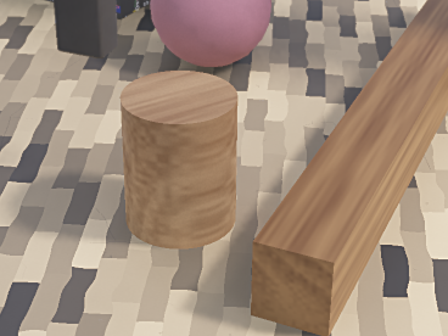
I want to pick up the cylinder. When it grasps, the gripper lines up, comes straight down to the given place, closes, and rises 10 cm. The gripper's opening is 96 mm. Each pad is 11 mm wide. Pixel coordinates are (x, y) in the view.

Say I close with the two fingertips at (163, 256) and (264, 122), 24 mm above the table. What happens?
A finger catches its edge, and pushes it aside.
